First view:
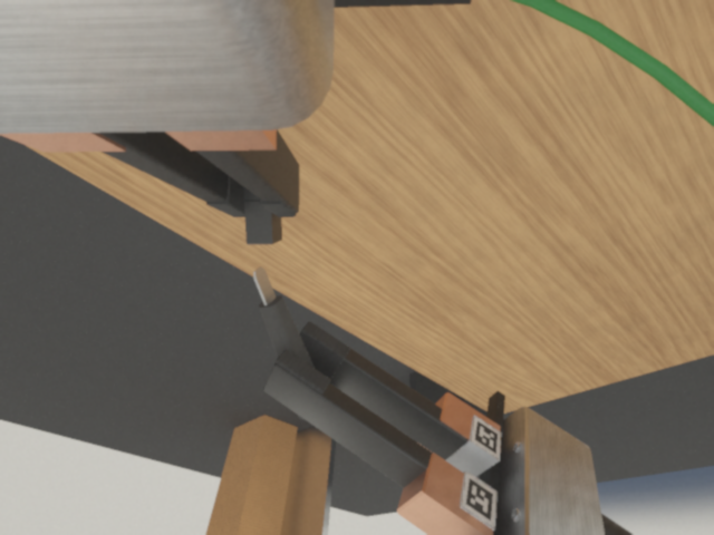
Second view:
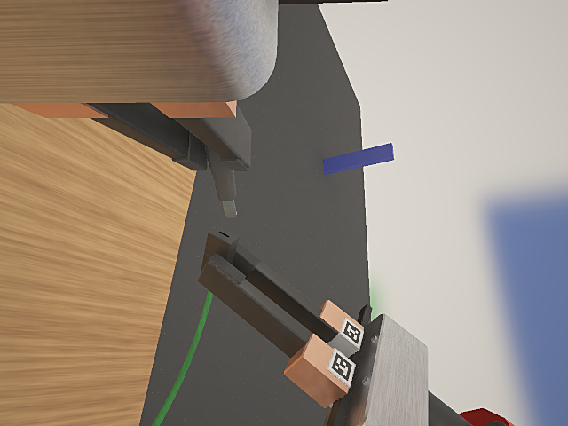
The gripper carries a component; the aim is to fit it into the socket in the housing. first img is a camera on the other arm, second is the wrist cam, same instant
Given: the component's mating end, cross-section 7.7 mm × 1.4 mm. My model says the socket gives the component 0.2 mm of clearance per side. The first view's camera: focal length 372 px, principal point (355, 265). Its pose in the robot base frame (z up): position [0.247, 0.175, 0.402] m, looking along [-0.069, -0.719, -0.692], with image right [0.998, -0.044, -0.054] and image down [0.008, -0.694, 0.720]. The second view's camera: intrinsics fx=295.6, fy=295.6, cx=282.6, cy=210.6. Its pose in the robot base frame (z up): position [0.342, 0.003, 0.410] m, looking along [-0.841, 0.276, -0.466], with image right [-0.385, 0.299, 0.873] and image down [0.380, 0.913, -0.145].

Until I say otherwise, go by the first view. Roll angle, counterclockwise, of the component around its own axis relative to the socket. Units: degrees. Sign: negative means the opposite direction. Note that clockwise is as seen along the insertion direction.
22
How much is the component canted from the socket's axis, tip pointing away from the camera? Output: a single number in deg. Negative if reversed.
-8
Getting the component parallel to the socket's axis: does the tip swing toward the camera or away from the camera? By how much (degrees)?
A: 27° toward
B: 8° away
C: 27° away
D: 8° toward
B
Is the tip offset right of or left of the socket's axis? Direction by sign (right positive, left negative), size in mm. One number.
-4.1
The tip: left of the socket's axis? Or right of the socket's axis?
left
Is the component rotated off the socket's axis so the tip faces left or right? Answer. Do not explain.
left
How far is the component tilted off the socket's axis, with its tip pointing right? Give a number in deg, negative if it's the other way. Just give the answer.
-18
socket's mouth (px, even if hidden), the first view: (265, 242)
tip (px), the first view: (257, 268)
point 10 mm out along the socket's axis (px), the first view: (266, 263)
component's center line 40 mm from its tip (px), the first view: (286, 339)
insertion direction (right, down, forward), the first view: [0.00, -0.99, -0.17]
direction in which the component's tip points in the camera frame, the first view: [-0.27, -0.89, -0.36]
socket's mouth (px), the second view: (224, 234)
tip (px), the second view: (231, 217)
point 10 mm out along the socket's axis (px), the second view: (226, 222)
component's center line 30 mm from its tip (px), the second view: (224, 180)
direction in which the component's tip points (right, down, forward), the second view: [0.03, 0.78, 0.63]
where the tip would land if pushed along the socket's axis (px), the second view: (228, 231)
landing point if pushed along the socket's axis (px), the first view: (256, 242)
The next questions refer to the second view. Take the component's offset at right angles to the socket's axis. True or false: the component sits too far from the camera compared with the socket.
True
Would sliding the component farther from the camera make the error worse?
Yes
